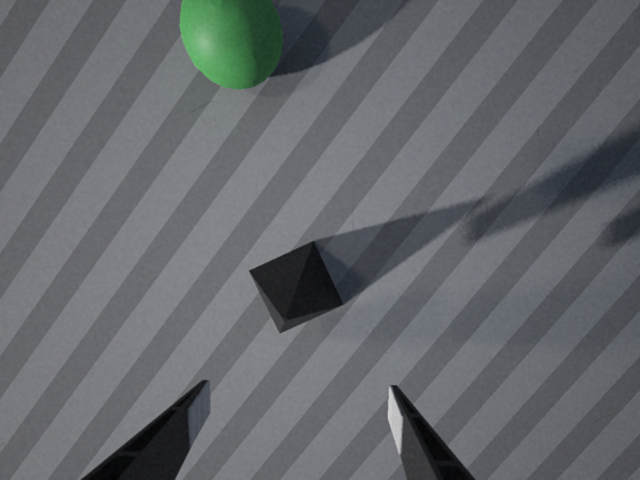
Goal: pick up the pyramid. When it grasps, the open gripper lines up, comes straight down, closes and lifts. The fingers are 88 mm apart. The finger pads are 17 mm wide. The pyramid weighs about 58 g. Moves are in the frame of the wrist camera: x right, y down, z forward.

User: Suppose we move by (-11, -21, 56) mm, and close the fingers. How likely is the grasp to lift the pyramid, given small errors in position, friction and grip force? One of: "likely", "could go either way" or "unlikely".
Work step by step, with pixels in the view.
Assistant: Open fingertips: (223, 322) and (352, 325)
Their height above the table: 21 mm
Way in: clear.
The fingers overlap it by 25 mm from their tips.
They meet a corner or a slope.
That's too steep for friction to hold.
Answer: unlikely

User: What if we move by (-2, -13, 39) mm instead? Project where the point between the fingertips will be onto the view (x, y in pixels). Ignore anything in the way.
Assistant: (300, 344)

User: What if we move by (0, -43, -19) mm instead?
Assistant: (296, 322)
